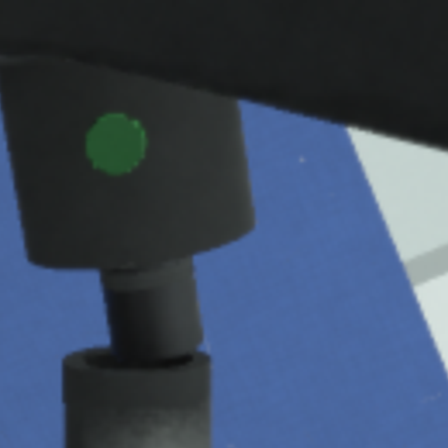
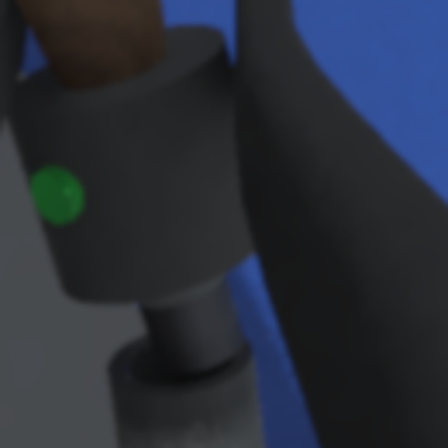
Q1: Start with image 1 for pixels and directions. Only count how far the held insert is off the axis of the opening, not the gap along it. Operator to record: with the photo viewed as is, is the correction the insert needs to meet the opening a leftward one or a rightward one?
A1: Leftward
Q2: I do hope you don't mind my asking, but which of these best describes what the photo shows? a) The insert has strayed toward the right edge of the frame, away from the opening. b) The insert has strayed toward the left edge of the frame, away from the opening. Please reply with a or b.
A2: a
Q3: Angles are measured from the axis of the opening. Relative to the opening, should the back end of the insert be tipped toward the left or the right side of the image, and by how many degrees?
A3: Toward the right side, 8 degrees
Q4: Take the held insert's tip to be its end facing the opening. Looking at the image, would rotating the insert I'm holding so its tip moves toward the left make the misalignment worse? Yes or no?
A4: No
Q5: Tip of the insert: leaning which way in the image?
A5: Right
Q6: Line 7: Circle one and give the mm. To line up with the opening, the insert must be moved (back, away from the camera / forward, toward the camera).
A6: Forward, toward the camera, 0.7 mm
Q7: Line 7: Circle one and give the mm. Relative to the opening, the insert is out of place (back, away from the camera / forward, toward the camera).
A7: Back, away from the camera, 0.7 mm
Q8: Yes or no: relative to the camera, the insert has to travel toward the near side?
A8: Yes
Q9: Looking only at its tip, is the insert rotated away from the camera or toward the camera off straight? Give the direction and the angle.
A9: Away from the camera, 5°
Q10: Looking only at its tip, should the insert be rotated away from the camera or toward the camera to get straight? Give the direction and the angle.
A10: Toward the camera, 5°
